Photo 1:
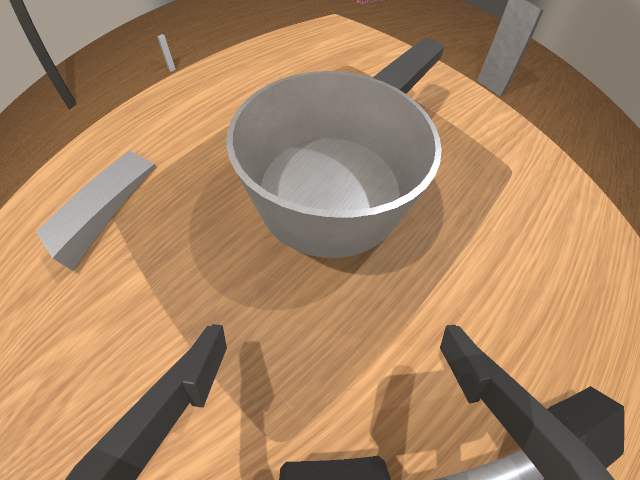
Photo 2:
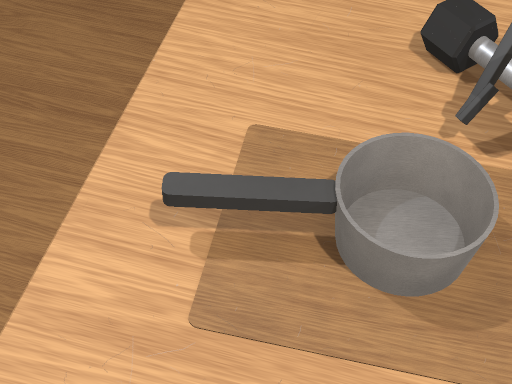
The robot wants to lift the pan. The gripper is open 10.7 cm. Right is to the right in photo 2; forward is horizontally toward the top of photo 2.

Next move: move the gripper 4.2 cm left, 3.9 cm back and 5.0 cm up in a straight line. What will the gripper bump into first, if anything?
Nothing
